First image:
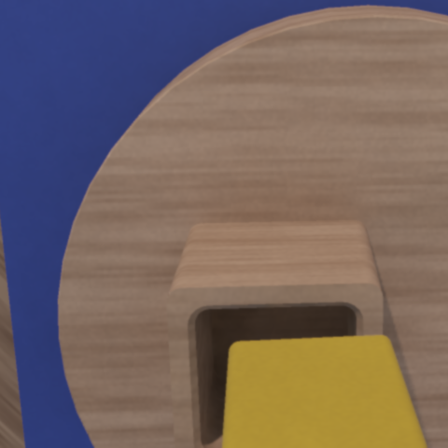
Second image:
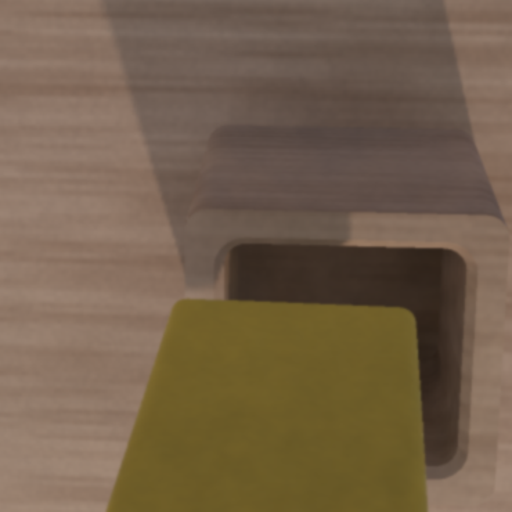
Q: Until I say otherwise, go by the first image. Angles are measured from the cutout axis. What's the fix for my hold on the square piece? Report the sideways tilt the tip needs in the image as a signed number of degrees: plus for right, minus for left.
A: 2°
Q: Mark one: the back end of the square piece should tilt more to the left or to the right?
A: left
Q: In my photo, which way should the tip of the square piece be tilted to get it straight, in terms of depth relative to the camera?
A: Toward the camera
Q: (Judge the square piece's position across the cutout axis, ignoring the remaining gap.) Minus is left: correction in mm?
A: -4 mm
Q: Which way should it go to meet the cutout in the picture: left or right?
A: Left
